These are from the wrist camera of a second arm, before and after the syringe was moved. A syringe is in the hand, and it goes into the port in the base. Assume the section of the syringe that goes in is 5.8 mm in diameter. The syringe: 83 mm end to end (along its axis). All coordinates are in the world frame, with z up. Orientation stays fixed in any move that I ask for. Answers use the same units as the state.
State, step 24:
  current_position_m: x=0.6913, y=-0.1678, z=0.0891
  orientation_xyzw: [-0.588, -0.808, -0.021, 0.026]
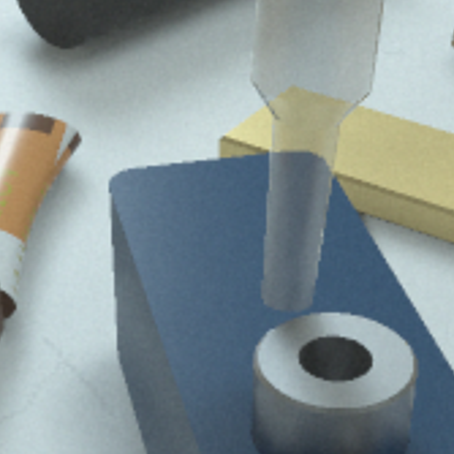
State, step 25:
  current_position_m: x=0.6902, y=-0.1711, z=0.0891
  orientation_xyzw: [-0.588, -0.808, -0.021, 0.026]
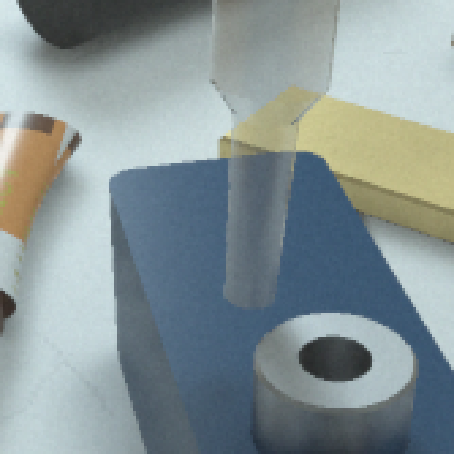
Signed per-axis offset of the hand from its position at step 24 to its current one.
x=-0.0011, y=-0.0033, z=0.0000
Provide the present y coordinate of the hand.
-0.1711
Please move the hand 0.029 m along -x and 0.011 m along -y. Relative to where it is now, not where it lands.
x=-0.0290, y=-0.0110, z=0.0000
